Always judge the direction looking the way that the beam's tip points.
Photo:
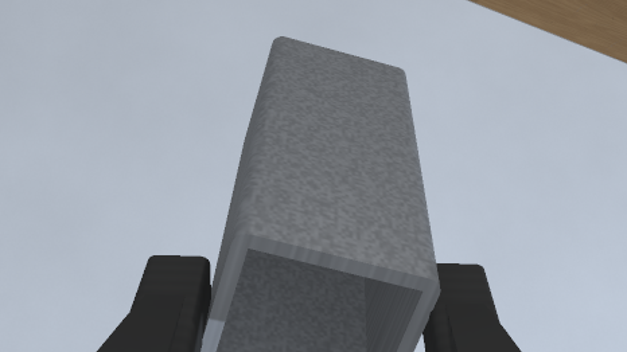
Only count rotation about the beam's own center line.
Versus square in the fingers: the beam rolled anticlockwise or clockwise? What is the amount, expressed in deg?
clockwise, 15°
